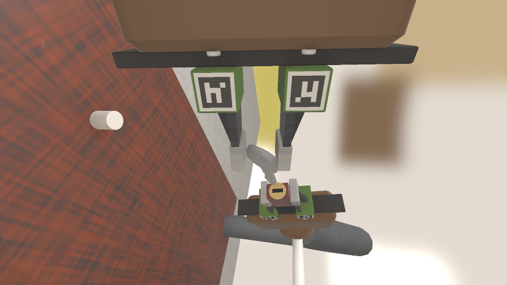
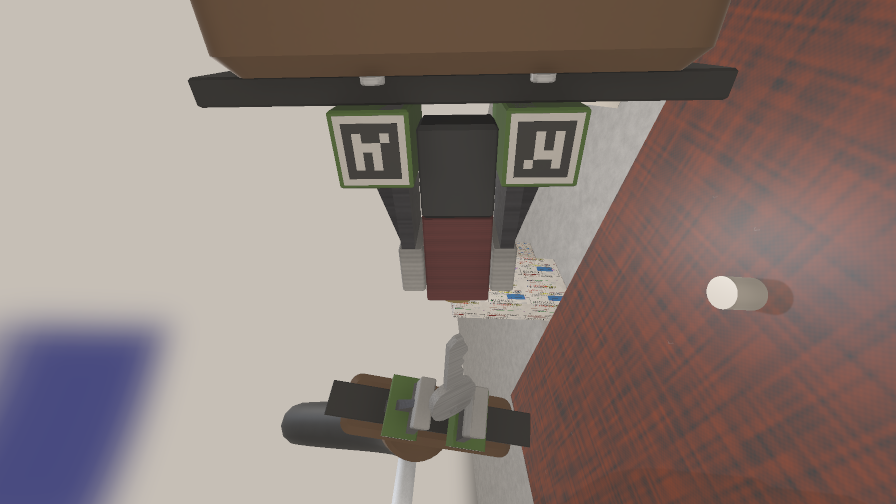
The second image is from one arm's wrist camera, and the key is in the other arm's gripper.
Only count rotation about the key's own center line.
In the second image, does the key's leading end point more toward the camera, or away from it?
Toward
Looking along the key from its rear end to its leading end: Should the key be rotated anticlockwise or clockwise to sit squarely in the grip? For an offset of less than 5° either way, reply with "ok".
Anticlockwise
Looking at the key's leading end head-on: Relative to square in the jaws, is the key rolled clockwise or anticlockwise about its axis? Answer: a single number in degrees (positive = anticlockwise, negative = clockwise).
32
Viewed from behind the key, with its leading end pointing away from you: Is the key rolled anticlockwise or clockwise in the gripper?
Clockwise
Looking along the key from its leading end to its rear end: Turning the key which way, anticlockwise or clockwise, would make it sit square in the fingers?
Clockwise
